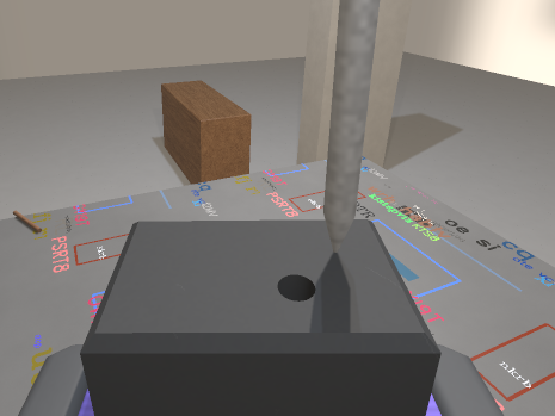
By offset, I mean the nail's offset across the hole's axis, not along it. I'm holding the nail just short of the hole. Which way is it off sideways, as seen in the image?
Right.
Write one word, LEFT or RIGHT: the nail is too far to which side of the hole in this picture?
RIGHT
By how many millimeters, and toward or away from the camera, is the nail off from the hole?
7.3 mm away from the camera.
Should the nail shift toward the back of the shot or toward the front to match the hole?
Toward the front
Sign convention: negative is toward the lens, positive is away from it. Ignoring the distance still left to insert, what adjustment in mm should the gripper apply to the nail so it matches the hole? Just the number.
-7.3
